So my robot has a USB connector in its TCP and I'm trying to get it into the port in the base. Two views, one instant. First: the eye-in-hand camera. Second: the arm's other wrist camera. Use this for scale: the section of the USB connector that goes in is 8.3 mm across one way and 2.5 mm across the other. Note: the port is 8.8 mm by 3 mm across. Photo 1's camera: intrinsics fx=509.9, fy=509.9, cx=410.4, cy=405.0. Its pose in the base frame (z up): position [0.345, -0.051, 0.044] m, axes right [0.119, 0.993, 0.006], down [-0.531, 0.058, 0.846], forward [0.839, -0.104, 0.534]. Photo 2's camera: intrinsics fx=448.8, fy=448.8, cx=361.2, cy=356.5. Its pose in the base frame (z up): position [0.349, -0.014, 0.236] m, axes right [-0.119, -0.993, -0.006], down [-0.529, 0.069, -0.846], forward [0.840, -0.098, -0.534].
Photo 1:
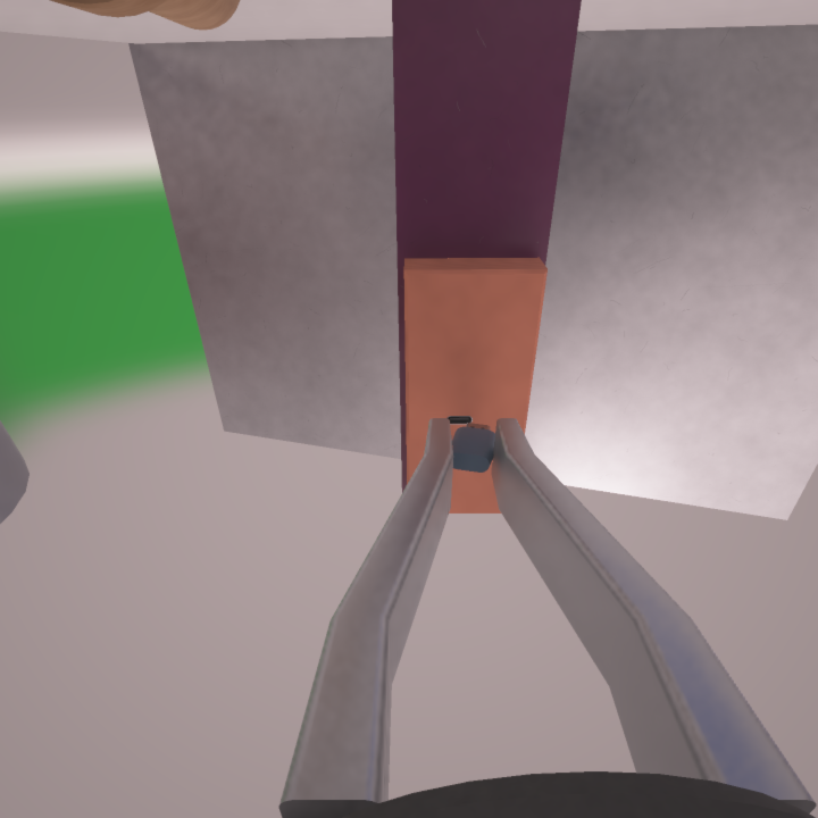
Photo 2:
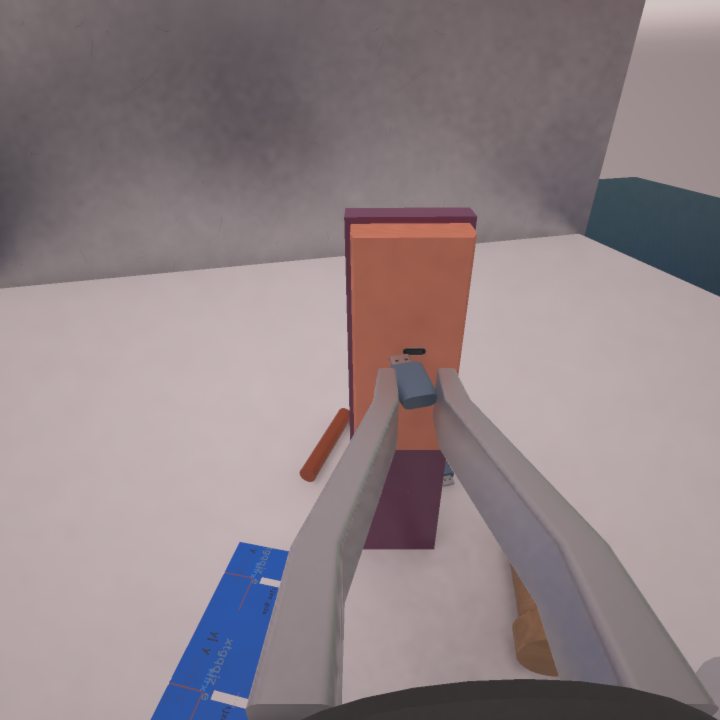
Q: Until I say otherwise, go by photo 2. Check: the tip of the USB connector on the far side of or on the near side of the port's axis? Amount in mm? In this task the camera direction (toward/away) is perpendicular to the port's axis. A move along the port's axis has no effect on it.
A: near side, 1.3 mm

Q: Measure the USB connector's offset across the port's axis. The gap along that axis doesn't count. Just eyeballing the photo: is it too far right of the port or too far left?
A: It's too far left.

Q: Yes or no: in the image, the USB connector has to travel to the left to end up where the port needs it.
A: No

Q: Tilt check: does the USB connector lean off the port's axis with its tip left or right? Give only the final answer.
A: left

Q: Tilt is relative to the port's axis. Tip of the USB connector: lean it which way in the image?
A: Right

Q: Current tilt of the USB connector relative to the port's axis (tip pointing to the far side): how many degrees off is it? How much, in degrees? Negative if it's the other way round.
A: -10

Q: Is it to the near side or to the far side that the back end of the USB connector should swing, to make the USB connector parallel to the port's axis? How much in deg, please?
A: near side, 10 degrees
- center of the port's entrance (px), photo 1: (459, 419)
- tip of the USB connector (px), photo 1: (478, 426)
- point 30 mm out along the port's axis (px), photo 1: (467, 475)
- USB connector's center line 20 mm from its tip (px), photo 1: (470, 455)
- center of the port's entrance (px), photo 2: (414, 351)
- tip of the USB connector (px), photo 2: (398, 357)
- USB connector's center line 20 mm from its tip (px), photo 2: (416, 392)
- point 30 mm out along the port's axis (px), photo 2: (423, 398)
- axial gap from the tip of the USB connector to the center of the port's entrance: 4.2 mm
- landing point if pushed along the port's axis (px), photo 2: (398, 351)
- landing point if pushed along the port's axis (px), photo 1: (477, 420)
